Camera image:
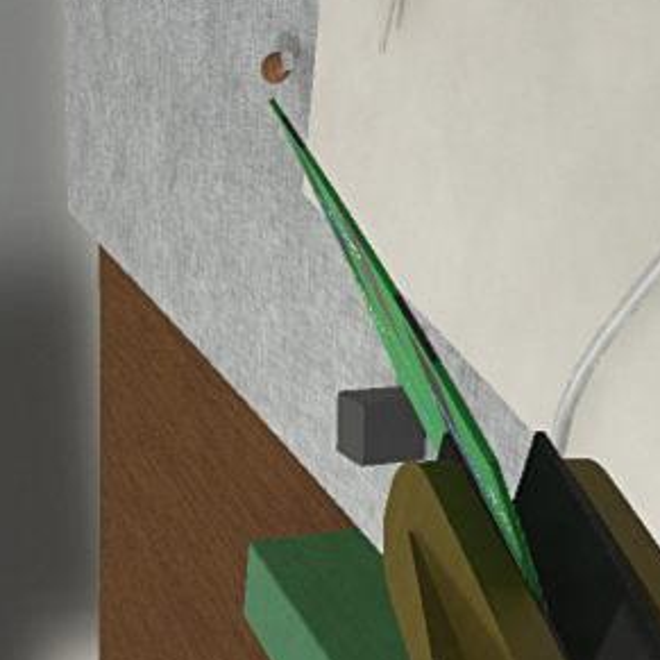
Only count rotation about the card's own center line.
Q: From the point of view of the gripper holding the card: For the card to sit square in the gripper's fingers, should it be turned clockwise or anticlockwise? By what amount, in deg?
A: Clockwise, 31°

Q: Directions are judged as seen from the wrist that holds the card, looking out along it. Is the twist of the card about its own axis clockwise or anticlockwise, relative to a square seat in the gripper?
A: Anticlockwise
